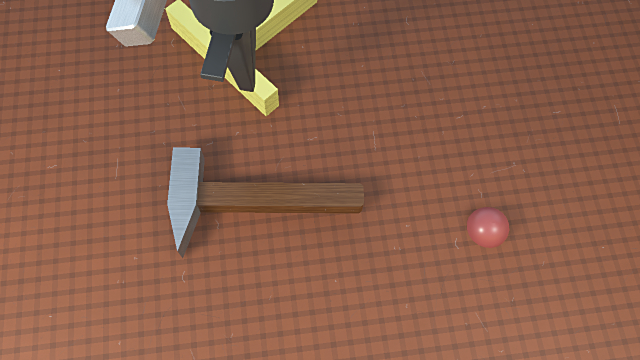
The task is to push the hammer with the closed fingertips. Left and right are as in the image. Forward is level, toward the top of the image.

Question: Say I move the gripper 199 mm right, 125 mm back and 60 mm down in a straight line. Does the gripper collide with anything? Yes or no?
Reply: No
